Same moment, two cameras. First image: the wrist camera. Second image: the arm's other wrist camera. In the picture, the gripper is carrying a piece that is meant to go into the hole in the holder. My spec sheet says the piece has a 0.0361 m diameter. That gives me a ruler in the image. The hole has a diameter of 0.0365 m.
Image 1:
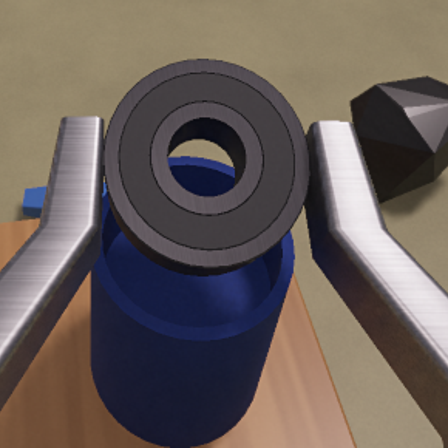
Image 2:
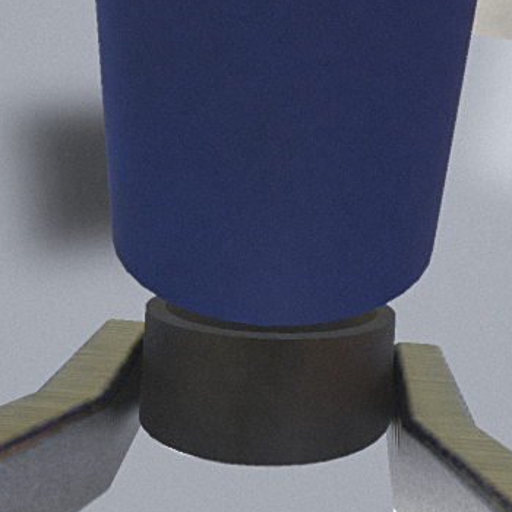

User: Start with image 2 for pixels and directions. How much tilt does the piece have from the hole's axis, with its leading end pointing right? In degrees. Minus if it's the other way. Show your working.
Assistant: Leading end at (273, 305)
10 mm back along its center line: (269, 374)
If it were straight, that would be at (270, 358)
The difference has a component of 0.2 px left
At about 6.7 px/mm, that's 0.2 / 6.7 = 0.0 mm
Its tail end leans asin(0.0 / 10) = 0° that way
Answer: 0
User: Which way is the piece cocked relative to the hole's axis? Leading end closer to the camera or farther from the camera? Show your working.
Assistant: Leading end at (273, 305)
10 mm back along its center line: (269, 374)
If it were straight, that would be at (270, 358)
The difference has a component of 21.1 px closer to the camera
At about 4.8 px/mm, that's 21.1 / 4.8 = 4.4 mm
Its tail end leans asin(4.4 / 10) = 26° that way, so its leading end points farther from the camera
Answer: Farther
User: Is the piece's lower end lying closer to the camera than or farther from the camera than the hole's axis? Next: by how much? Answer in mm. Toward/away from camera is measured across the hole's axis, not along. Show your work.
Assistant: Image 2: leading end at (273, 305), hole at (277, 222)
Image 1: leading end at (199, 175), hole at (192, 237)
Let g be the gap along the axis, d the offset away from image 2's camera, and s the offset to the right in image 2
s ≈ 0.1 mm
In image 2 it looks 12.3 mm out along the axis: 0.85 g - 0.52 d = 12.3
In image 1 it looks 11.4 mm out along the axis: 0.55 g + 0.83 d - 0.09 s = 11.4
Solving: g = 16.3 mm, d = 3.0 mm
Answer: Farther, 3.0 mm
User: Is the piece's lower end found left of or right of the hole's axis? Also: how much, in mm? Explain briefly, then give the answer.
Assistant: Leading end at (273, 305), hole at (277, 222)
Gap along the axis ≈ 16.2 mm
Pushed straight in, it lands at (278, 210)
Its miss has a component of 0.5 px right
Scale that way ≈ 7.49 px/mm
Offset = 0.5 / 7.49 = 0.1 mm
Answer: Right, 0.1 mm
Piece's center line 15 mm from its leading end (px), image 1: (206, 156)
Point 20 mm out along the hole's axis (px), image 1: (201, 175)
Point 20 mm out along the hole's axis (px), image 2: (270, 340)
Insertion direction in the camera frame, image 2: [0.09, -0.90, -0.43]
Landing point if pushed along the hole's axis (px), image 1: (192, 224)
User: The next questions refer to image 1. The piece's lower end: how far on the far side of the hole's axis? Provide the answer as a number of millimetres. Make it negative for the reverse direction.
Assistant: 3.0
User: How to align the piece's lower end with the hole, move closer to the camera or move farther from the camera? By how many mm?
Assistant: Closer, 3.0 mm
